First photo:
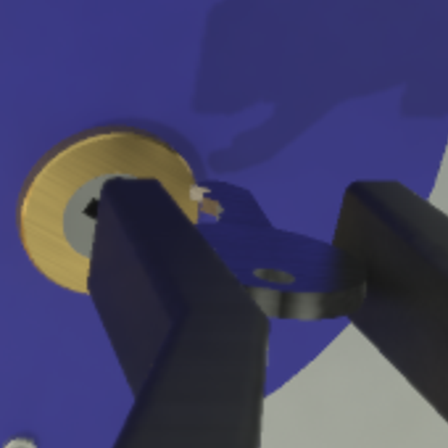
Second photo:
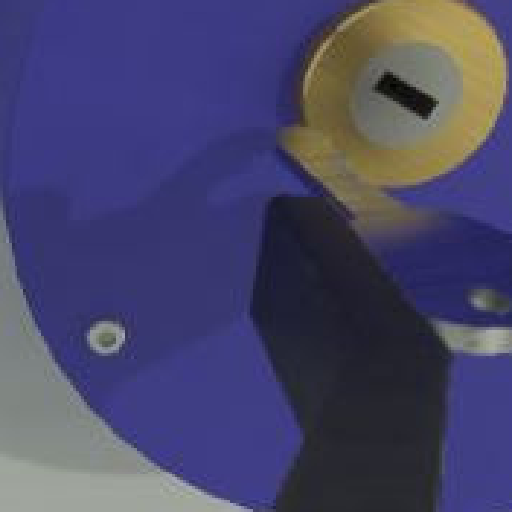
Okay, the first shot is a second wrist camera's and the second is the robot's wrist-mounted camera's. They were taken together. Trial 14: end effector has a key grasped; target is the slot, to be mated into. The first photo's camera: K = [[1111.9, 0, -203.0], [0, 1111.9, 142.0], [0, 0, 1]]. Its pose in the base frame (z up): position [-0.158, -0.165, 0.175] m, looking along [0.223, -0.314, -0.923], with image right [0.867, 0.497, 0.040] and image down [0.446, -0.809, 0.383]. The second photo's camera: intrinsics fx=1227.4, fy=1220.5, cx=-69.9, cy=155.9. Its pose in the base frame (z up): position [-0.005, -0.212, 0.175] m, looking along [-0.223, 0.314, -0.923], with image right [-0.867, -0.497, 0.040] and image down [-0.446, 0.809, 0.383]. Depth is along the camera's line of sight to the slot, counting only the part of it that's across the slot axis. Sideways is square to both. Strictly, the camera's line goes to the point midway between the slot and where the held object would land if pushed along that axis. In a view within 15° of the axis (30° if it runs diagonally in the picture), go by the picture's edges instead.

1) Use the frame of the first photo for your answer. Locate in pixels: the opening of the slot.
[111, 217]
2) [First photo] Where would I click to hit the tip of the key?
[215, 187]
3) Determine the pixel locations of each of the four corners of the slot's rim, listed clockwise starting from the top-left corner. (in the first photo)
[92, 197], [140, 222], [129, 238], [81, 212]
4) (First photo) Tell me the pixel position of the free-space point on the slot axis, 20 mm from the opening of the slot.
[161, 292]
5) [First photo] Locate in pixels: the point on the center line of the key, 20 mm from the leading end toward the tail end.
[243, 237]
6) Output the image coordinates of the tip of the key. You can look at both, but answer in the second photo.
[289, 133]
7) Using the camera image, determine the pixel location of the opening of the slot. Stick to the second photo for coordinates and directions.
[406, 95]
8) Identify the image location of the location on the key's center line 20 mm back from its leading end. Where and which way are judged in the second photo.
[388, 223]
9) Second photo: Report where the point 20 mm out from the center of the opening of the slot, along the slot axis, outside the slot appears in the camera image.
[483, 160]
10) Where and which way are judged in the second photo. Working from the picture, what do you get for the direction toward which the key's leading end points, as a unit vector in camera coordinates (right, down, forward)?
[-0.27, -0.49, 0.83]
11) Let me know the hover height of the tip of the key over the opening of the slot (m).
0.0005 m
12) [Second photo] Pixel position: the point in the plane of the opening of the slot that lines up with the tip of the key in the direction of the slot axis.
[288, 132]
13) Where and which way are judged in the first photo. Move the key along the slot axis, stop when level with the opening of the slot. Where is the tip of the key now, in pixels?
[213, 186]
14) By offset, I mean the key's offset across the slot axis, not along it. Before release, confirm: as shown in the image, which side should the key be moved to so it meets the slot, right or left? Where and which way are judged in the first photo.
Left
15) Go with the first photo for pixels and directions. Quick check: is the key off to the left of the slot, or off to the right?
It's off to the right.
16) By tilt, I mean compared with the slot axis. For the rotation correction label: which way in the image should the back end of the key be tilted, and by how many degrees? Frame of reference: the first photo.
Right, 5°
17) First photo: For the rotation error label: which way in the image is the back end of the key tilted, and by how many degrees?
Left, 5°
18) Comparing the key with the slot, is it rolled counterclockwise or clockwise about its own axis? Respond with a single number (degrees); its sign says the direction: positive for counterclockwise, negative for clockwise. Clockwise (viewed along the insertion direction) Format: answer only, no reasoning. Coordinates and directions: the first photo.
+28
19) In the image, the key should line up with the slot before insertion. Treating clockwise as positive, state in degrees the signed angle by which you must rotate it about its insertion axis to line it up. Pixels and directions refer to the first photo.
+28°
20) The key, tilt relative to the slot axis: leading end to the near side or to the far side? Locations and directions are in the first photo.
Far side
